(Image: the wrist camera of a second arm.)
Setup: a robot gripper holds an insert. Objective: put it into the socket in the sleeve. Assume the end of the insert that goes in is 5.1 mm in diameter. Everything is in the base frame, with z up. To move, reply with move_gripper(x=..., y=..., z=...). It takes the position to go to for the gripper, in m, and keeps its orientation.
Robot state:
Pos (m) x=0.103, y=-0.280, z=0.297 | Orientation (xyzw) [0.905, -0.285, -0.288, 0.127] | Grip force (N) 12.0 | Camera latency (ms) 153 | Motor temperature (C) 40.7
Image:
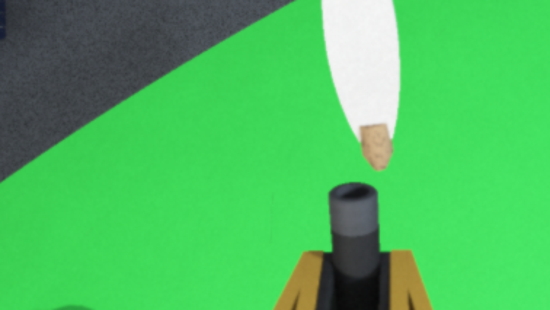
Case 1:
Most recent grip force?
12.0 N
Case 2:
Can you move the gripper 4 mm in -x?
move_gripper(x=0.099, y=-0.280, z=0.297)
